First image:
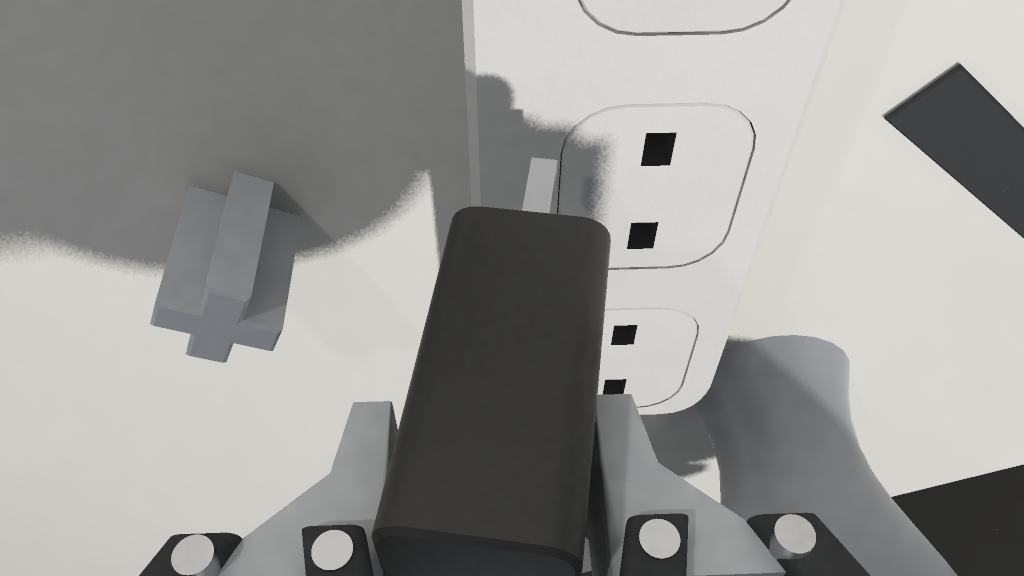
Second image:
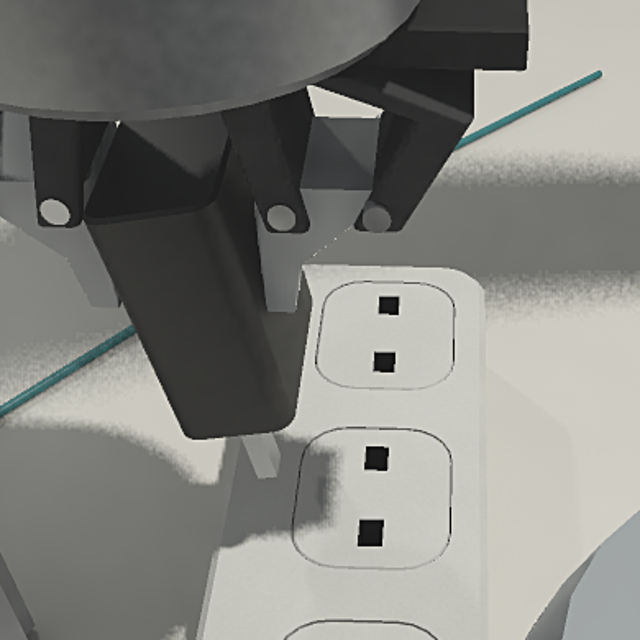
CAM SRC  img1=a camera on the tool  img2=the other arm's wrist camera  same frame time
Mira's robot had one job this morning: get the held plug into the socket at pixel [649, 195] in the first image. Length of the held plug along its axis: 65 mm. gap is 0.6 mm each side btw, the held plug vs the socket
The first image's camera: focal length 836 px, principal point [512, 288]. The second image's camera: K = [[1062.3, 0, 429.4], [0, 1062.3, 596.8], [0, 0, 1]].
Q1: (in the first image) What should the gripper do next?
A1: Swing the held plug's rear end 10 deg right and 2 deg farther from the camera, pivoting on its tip. Shift the held plug 19.1 mm right and 10.1 mm farther from the camera. Then slide it straight in.
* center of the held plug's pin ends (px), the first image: [542, 220]
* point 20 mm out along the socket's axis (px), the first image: [666, 279]
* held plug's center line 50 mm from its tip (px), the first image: [497, 496]
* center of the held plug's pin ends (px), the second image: [276, 431]
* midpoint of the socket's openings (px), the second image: [373, 494]
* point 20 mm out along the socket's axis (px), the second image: [370, 426]
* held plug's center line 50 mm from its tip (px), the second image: [198, 222]
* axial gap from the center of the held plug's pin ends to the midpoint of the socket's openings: 11.7 mm
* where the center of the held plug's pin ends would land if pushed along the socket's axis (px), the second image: [281, 470]
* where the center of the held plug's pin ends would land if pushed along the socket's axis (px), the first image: [538, 171]
